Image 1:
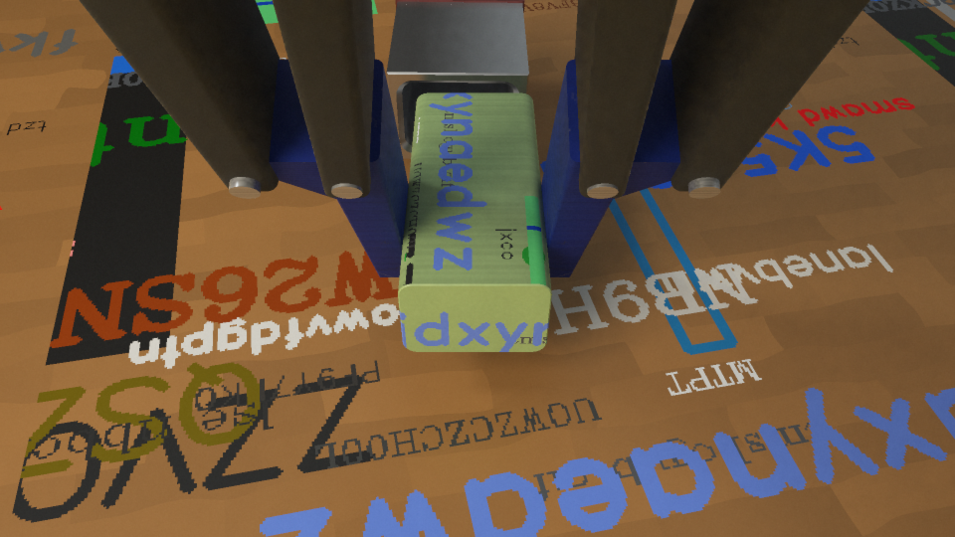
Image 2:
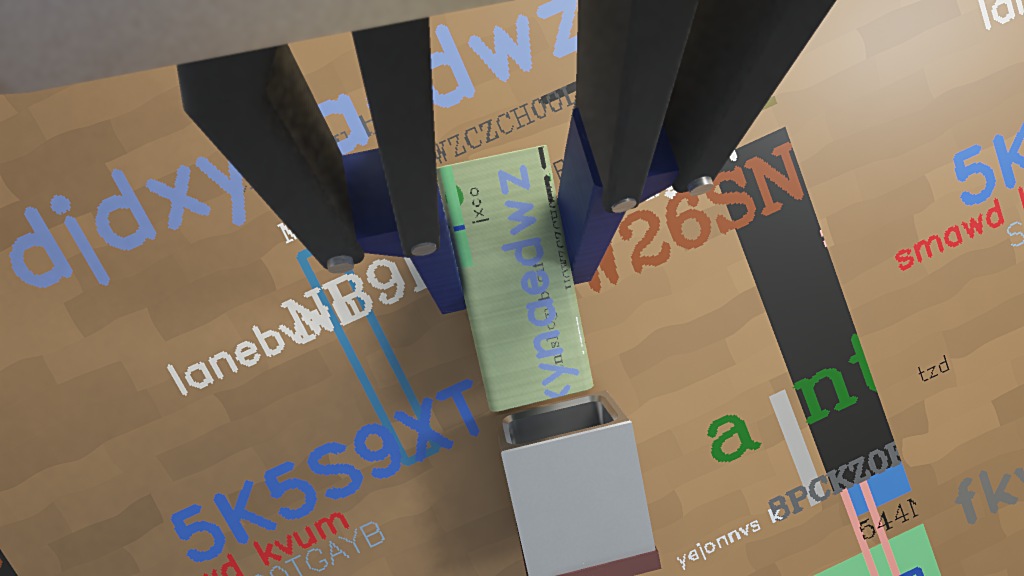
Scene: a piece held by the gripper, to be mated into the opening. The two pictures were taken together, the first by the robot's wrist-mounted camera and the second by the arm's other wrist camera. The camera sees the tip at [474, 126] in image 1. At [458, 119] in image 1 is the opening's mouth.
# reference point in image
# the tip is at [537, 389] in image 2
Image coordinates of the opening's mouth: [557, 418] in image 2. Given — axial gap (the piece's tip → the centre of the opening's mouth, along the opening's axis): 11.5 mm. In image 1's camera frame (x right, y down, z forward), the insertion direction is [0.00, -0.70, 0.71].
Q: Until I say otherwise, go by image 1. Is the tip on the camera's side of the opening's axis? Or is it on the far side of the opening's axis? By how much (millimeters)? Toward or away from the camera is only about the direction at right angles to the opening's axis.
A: 5.7 mm to the camera's side
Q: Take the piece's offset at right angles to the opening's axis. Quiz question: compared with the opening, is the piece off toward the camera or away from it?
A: Toward it
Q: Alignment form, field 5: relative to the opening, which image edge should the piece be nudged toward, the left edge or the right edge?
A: Left edge
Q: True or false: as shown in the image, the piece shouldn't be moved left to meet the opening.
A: False
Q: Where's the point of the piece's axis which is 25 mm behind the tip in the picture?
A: [474, 192]
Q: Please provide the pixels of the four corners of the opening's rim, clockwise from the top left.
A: [400, 85], [514, 86], [511, 150], [405, 149]
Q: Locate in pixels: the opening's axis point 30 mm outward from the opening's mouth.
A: [456, 193]
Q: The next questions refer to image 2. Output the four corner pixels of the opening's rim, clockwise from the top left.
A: [505, 417], [598, 395], [615, 419], [512, 443]
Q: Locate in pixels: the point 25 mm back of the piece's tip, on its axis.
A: [519, 299]
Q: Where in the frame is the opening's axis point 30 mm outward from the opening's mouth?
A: [536, 315]
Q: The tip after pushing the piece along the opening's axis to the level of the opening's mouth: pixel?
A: [546, 429]
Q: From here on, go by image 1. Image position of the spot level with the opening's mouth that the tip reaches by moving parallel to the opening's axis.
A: [474, 100]
